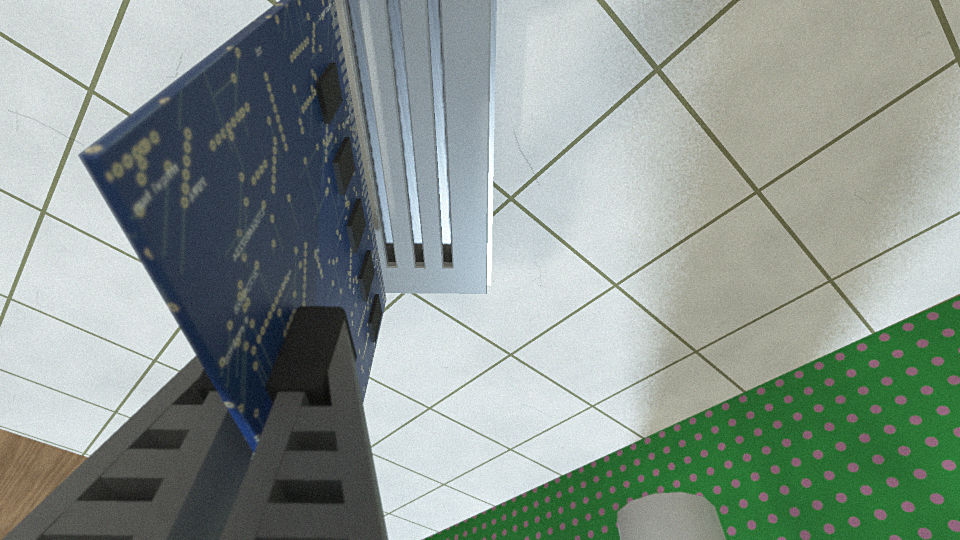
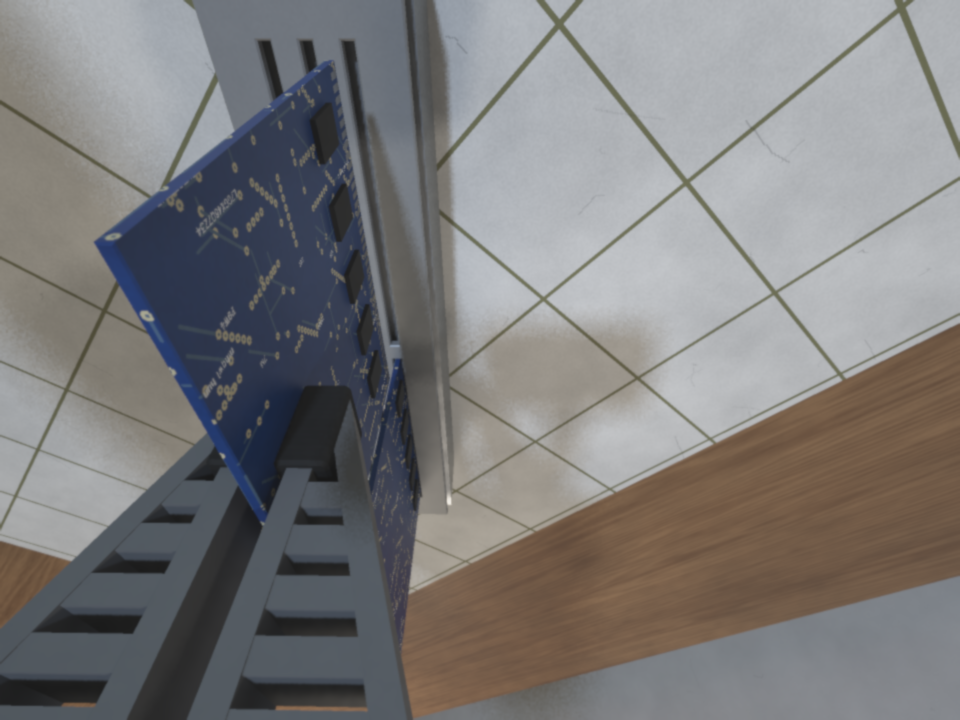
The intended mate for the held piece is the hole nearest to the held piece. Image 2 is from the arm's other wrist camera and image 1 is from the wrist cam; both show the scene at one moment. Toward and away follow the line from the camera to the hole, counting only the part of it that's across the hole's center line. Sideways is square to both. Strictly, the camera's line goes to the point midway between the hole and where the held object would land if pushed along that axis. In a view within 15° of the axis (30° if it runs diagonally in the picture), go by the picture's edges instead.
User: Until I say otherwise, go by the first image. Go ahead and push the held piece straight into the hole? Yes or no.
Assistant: Yes. It's lined up and straight, so guide it straight in.
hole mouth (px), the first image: (372, 143)
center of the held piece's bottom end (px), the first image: (361, 172)
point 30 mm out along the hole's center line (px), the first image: (347, 210)
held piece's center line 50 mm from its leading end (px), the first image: (298, 337)
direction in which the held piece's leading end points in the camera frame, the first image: [0.01, -0.66, 0.75]
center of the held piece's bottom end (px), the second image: (365, 256)
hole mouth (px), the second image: (376, 226)
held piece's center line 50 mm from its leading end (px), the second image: (305, 415)
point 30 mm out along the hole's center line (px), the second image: (351, 291)
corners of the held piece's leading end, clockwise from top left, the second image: (327, 71), (336, 71), (389, 373), (383, 373)
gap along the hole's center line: 14.9 mm
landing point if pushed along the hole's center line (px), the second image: (376, 227)
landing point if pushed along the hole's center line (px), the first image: (372, 143)
